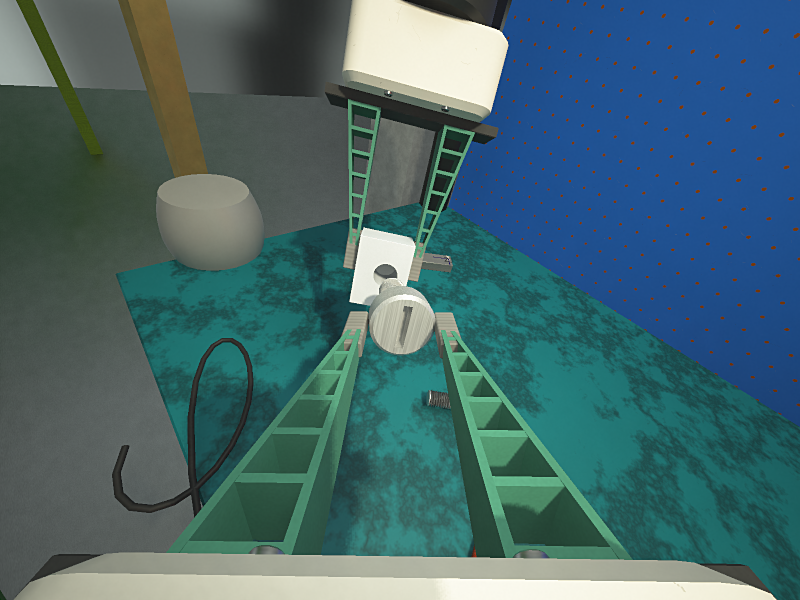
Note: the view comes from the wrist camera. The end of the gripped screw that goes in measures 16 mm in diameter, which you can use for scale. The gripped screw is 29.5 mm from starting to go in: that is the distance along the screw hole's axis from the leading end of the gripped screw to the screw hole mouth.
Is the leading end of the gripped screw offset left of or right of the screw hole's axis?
Right
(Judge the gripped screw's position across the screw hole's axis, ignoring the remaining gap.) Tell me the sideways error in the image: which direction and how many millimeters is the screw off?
Right, 3.8 mm
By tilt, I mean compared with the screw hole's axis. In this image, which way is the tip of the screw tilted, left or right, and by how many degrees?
Left, 4.6 degrees
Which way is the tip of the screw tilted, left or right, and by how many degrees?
Left, 4.6 degrees
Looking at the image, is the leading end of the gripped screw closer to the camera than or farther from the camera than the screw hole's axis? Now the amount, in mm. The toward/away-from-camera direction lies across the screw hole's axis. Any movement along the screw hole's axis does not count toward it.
Closer, 0.6 mm
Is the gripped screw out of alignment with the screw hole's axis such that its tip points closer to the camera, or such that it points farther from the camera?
Farther
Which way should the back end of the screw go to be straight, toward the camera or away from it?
Away from the camera, by 1.8°.
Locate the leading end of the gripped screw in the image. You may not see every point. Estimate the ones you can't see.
(391, 289)
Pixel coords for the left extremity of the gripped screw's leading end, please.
(379, 290)
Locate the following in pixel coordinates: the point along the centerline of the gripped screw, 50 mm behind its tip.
(402, 324)
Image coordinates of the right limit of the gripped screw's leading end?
(403, 289)
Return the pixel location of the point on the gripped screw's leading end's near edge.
(391, 278)
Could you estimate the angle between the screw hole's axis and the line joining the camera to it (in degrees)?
18.0°
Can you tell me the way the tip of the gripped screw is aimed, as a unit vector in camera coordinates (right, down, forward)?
[-0.12, -0.35, 0.93]
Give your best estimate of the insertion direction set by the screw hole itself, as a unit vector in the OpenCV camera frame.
[-0.04, -0.38, 0.92]
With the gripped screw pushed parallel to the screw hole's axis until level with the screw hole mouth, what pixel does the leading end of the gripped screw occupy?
(390, 274)
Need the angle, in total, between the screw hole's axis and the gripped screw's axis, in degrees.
5.0°
